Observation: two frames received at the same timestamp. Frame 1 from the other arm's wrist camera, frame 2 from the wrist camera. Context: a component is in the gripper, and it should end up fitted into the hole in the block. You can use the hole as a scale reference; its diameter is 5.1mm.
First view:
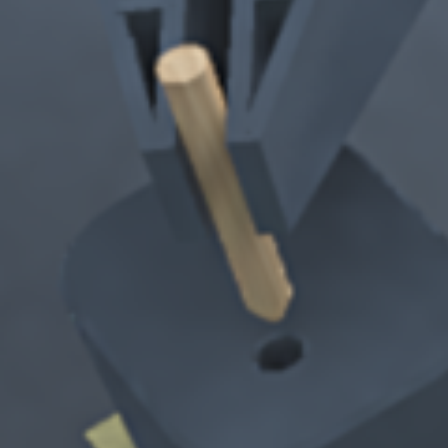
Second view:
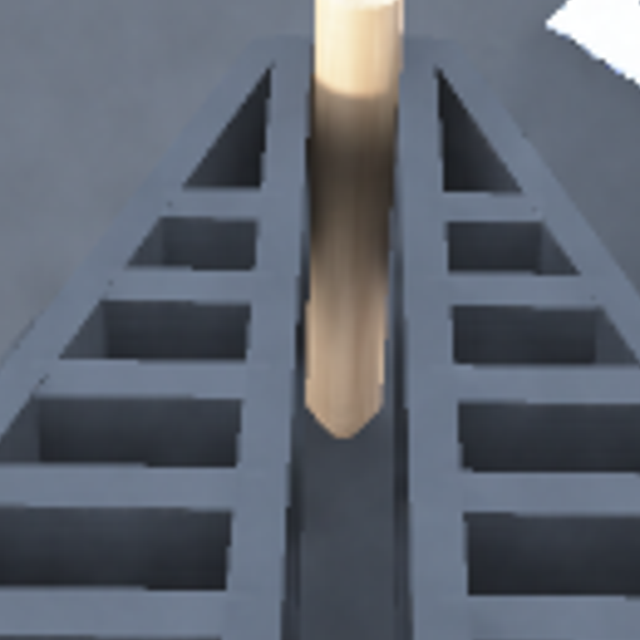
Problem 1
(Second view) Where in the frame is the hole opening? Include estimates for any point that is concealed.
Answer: (329, 365)
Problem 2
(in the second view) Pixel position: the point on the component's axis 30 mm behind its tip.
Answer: (357, 51)
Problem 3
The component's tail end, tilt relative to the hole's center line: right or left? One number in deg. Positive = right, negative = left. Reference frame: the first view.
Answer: +1
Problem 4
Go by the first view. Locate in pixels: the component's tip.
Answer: (274, 314)
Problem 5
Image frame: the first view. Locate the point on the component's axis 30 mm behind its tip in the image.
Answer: (196, 102)
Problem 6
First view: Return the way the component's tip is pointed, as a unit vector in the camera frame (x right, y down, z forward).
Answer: [0.20, 0.56, 0.81]
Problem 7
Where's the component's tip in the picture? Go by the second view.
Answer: (342, 427)
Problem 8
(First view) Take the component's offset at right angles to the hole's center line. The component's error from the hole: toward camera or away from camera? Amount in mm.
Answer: Away from camera, 5 mm.
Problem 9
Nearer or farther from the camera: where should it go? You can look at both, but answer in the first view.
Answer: nearer
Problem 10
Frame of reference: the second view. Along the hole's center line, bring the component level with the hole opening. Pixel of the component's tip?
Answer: (341, 432)
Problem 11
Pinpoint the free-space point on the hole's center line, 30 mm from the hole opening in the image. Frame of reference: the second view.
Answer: (369, 29)
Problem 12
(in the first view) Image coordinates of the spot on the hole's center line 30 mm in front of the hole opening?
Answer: (187, 121)
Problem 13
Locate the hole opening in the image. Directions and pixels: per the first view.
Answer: (279, 351)
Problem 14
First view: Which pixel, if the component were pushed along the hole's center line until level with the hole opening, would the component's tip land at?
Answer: (276, 318)
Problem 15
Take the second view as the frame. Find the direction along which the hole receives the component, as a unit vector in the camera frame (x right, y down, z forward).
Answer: [-0.08, 0.78, 0.63]
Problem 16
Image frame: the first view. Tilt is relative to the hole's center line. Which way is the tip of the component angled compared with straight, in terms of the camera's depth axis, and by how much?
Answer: Away from the camera, 6°
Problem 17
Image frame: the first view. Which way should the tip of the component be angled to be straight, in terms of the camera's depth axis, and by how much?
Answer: Toward the camera, 6°
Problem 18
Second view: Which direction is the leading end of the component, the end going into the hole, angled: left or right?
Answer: right
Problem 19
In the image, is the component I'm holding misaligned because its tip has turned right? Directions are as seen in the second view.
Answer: Yes
